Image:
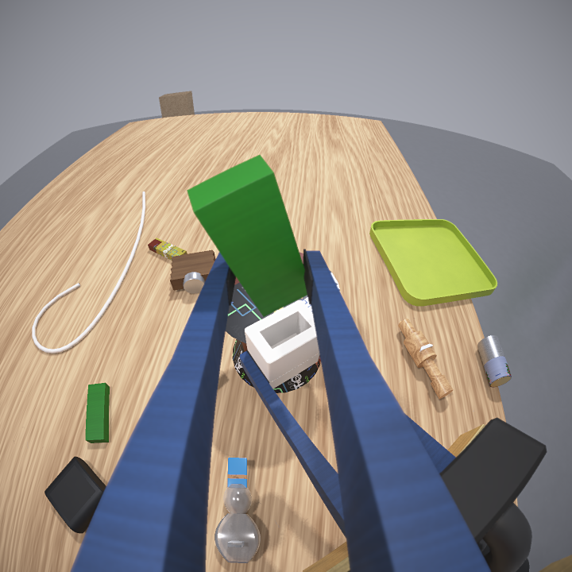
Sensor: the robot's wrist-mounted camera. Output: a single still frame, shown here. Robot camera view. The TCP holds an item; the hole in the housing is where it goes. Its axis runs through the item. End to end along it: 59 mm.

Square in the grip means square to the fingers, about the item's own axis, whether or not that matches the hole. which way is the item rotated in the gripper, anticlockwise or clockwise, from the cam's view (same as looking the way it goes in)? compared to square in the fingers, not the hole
anticlockwise

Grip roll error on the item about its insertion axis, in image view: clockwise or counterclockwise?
counterclockwise

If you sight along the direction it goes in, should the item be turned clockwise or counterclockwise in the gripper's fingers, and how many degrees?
Clockwise, 22 degrees

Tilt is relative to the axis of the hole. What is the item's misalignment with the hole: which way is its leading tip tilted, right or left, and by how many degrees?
Right, 14 degrees

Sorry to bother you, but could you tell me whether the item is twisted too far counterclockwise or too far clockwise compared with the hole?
Clockwise

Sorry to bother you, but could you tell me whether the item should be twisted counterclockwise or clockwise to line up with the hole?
Counterclockwise

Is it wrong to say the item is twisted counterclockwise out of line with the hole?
Yes

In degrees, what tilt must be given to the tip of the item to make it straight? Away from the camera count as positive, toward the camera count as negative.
-11°

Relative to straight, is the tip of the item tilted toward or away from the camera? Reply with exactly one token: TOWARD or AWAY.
AWAY

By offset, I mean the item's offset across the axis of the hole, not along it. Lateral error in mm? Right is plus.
-1.9 mm

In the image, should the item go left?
No

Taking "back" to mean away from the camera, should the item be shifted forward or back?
back
